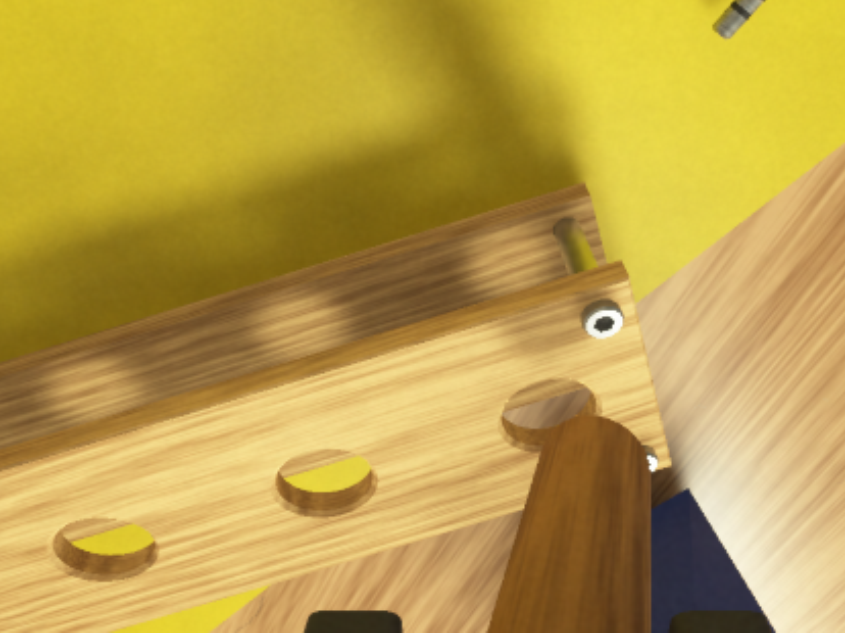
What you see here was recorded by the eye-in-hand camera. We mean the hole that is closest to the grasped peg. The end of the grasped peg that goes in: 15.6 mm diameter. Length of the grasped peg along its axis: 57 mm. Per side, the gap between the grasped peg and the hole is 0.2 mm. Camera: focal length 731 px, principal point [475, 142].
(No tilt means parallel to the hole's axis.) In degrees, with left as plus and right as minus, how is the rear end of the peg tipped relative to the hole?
+13°

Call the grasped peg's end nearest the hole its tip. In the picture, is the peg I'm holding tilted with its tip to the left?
No

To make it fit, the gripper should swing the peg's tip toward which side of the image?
Left

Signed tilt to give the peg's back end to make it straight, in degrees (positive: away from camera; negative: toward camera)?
+30°

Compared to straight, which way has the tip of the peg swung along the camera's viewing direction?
Away from the camera

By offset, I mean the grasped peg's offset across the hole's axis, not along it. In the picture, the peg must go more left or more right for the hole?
More left

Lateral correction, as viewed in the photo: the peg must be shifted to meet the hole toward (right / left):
Left

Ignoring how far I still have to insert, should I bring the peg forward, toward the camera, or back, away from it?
I should bring it back.

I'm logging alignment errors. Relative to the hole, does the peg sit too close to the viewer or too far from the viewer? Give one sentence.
It sits too close to the viewer.
